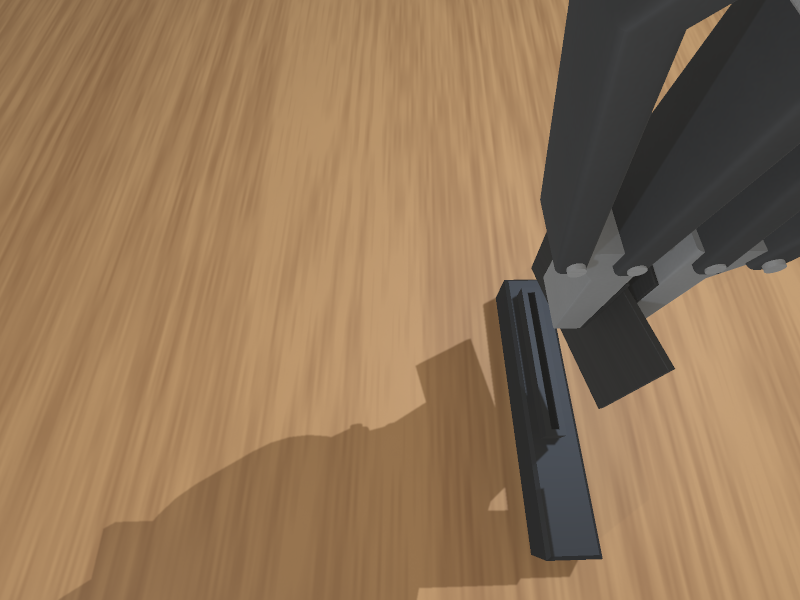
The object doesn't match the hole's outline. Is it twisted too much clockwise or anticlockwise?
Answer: anticlockwise
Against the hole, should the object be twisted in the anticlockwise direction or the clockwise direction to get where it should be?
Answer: clockwise
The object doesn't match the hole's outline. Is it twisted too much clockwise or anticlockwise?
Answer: anticlockwise
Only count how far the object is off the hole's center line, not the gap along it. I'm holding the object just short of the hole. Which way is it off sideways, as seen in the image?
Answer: Right.
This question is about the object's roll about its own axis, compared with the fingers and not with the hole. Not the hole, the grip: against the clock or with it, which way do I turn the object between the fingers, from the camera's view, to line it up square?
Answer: with
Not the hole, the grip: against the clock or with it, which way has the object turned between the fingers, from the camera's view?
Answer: against
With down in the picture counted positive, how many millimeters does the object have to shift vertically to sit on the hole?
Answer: 2 mm
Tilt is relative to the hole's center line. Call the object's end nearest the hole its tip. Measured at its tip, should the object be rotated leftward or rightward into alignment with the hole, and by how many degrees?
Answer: Leftward, 4°
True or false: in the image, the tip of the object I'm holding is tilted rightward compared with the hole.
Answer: True
